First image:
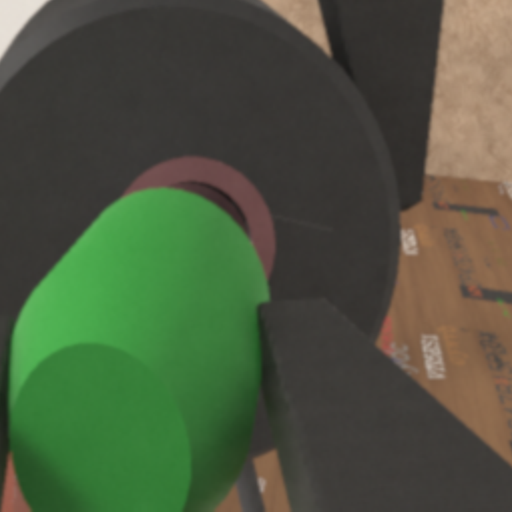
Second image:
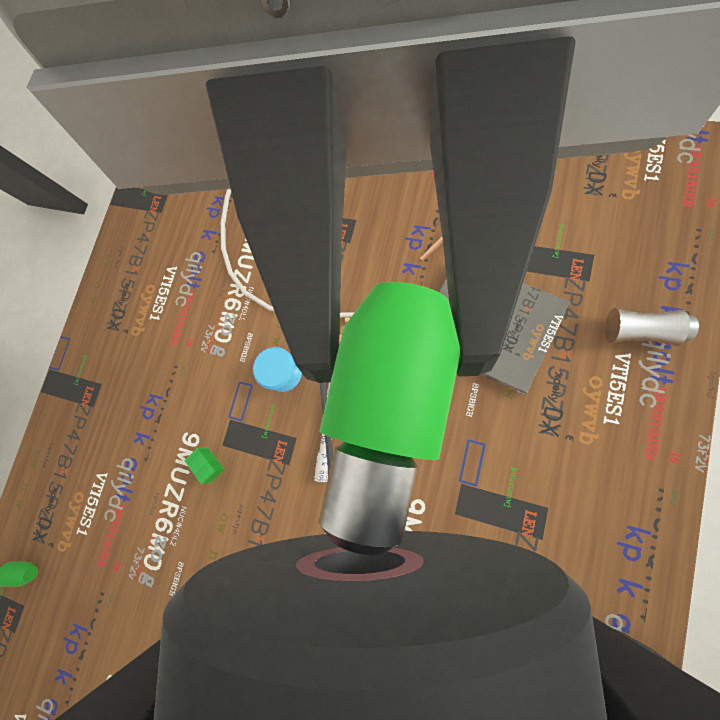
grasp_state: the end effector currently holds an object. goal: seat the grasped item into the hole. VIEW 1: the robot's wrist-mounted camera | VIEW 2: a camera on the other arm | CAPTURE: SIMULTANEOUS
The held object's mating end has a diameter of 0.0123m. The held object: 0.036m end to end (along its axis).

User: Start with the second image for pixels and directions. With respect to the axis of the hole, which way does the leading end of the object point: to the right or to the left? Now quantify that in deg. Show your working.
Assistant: Leading end at (357, 541)
30 mm back along its center line: (401, 337)
If it were straight, that would be at (354, 339)
The difference has a component of 46.0 px to the right
At about 6.45 px/mm, that's 46.0 / 6.45 = 7.1 mm
Its tail end leans asin(7.1 / 30) = 14° that way, so its leading end points to the left
=> 14 deg left
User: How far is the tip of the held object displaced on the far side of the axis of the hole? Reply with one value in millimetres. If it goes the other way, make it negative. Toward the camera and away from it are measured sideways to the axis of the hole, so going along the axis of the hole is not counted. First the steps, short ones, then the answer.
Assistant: The second image: leading end at (357, 541), hole at (360, 560)
The first image: leading end at (194, 240), hole at (192, 243)
Let g be the gap along the axis, d the offset away from the second image's camera, and s the offset to the right in the second image
s ≈ -0.2 mm
In the second image it looks 2.4 mm out along the axis: 0.97 g + 0.24 d = 2.4
In the first image it looks -0.1 mm out along the axis: 0.41 g + 0.91 d - 0.03 s = -0.1
Solving: g = 2.8 mm, d = -1.4 mm
=> -1.4
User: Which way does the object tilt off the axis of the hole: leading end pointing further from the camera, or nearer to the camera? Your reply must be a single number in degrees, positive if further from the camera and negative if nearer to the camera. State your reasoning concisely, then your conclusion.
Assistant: If it were straight, the object would be seen about 79° from end-on
It's seen about 71° from end-on
Its tail end leans 79 - 71 = 8° nearer to the camera, so its leading end points further from the camera
=> 8
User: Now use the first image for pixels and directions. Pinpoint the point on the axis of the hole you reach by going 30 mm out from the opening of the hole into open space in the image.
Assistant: (233, 440)
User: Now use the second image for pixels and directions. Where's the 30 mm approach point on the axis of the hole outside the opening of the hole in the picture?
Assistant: (356, 359)
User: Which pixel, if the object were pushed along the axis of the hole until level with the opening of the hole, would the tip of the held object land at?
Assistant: (358, 563)
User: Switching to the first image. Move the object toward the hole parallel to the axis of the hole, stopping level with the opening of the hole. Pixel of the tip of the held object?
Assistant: (192, 228)
